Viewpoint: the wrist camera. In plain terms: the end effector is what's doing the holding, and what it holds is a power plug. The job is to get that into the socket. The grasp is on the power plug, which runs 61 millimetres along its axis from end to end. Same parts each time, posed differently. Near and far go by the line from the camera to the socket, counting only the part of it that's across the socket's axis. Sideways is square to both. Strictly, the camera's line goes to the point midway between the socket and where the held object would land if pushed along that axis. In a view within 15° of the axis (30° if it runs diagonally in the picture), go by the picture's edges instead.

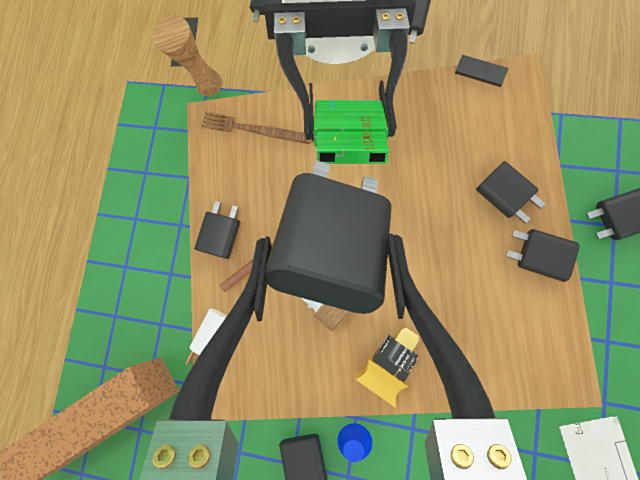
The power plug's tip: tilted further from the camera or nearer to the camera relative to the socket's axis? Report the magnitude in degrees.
Nearer, 6°
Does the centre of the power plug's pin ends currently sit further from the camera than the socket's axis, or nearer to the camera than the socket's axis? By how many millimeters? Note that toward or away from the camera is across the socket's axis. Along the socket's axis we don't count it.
Further, 4 mm
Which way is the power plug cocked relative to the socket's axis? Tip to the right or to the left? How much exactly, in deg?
Right, 10°
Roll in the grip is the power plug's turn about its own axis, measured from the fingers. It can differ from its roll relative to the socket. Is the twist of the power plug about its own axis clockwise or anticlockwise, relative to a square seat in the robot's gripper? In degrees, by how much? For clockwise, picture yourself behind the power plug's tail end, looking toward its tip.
Clockwise, 17°
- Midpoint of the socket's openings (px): [352, 157]
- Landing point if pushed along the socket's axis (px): [345, 165]

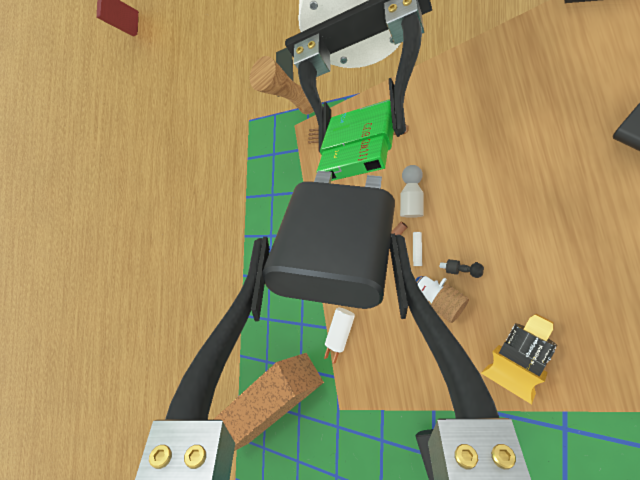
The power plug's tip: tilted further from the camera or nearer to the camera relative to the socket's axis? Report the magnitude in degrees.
0°
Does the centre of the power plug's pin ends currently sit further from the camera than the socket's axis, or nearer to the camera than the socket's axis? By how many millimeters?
Nearer, 2 mm
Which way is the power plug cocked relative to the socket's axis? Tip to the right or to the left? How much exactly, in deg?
0°
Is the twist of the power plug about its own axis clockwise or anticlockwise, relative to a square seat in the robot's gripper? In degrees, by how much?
0°
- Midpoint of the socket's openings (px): [349, 170]
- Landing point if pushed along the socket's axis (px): [351, 167]

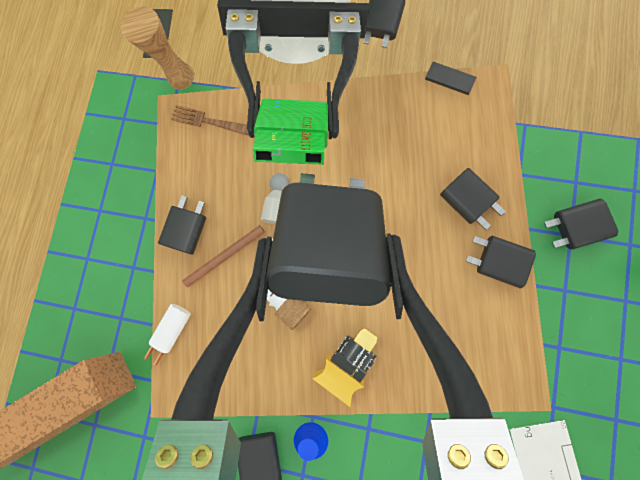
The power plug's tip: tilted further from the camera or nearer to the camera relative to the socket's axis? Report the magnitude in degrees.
Nearer, 1°
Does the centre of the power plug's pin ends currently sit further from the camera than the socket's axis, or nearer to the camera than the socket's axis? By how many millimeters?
Further, 7 mm
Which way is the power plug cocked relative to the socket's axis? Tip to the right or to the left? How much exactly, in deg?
Right, 2°
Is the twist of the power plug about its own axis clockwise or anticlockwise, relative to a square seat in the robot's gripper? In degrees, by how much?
Clockwise, 8°
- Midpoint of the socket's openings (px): [288, 156]
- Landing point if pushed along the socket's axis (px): [332, 172]

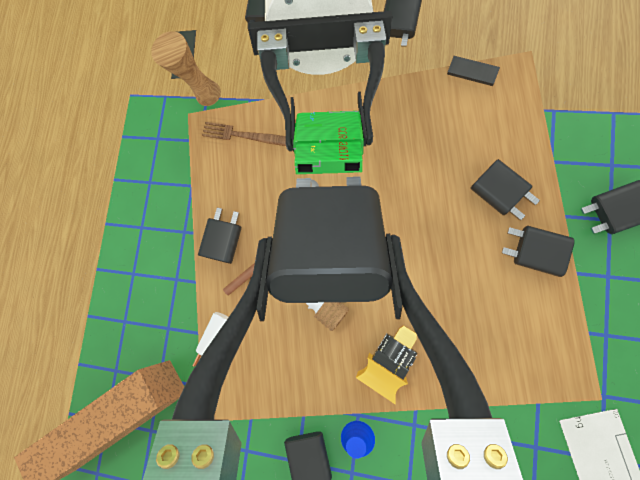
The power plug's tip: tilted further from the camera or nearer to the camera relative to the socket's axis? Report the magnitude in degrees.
0°
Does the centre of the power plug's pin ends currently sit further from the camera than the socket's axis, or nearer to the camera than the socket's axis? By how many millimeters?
0 mm
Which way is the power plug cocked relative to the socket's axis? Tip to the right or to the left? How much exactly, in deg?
0°
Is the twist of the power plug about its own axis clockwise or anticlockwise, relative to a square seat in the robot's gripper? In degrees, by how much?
0°
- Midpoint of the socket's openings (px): [328, 167]
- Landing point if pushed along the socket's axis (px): [328, 167]

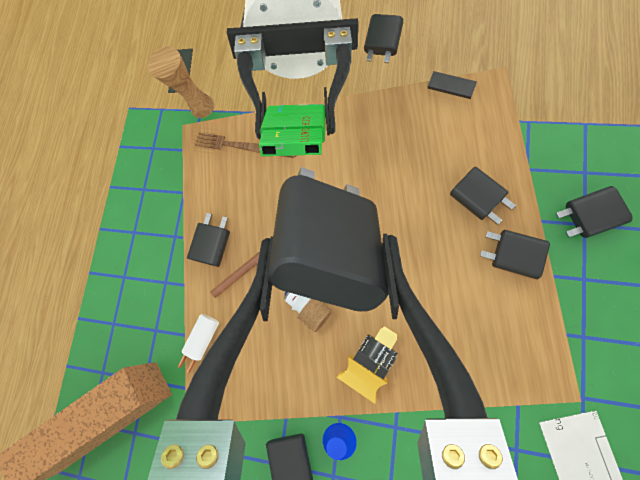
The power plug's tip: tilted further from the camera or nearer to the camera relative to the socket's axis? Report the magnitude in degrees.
Nearer, 4°
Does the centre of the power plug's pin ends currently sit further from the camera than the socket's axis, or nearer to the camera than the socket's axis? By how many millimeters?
Nearer, 3 mm
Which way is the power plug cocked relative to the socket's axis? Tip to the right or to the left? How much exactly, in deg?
Left, 1°
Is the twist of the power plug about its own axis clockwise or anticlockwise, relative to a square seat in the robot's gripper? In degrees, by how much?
Clockwise, 27°
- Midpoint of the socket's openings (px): [290, 149]
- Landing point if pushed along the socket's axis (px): [329, 148]

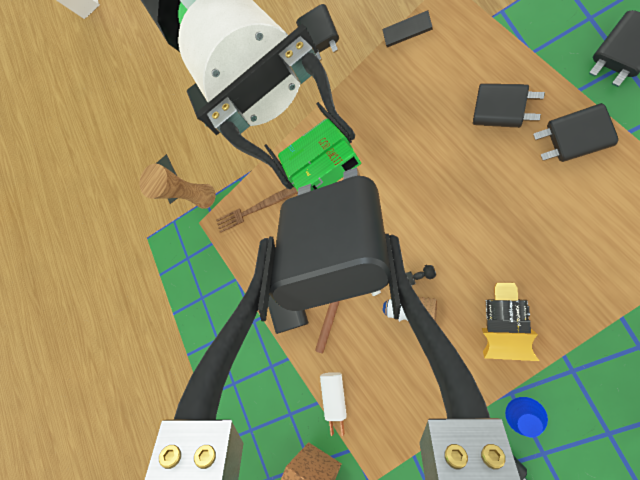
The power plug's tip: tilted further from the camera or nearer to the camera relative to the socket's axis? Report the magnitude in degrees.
0°
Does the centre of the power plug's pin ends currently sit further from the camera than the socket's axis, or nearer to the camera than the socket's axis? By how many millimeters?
Nearer, 2 mm
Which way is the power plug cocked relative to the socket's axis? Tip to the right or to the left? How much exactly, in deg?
Right, 19°
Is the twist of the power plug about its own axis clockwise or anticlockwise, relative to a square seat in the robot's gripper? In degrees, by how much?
Anticlockwise, 21°
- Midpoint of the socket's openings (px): [330, 178]
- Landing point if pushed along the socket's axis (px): [325, 176]

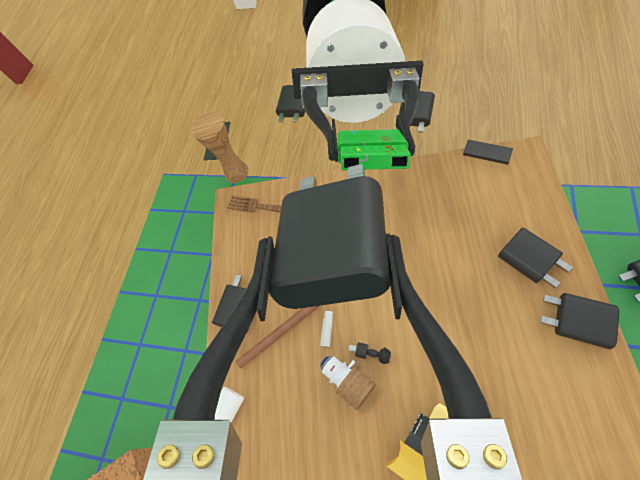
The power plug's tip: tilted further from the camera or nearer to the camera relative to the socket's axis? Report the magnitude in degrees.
Nearer, 22°
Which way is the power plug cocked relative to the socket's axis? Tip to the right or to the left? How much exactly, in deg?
Right, 4°
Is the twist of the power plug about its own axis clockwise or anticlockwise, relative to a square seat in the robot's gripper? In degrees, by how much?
Anticlockwise, 17°
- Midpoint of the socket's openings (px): [375, 162]
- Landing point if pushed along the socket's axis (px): [332, 167]

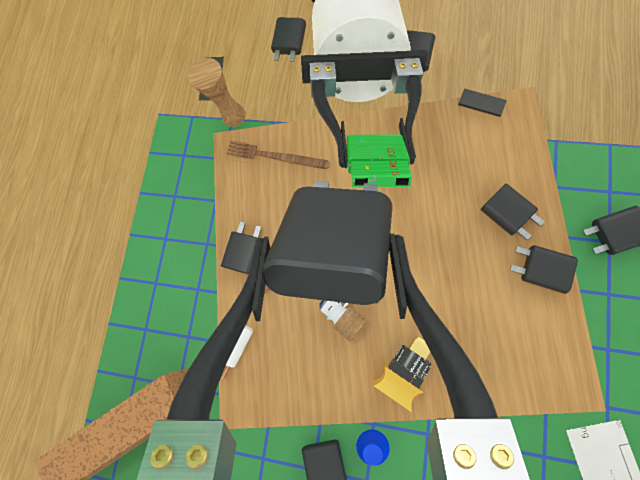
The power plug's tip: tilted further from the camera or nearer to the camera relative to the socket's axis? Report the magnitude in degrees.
Further, 2°
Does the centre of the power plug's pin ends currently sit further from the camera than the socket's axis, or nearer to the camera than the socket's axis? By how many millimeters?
Nearer, 21 mm
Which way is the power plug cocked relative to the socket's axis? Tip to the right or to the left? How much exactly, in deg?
Right, 10°
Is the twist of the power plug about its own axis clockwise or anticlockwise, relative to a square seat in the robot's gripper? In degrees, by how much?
0°
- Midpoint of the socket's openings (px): [381, 181]
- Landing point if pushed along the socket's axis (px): [344, 152]
